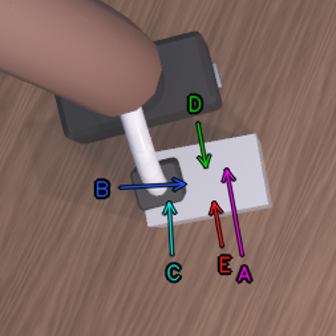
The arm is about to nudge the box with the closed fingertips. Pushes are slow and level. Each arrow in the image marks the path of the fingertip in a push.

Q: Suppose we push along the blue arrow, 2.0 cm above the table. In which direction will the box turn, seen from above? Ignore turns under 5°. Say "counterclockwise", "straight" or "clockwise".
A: straight
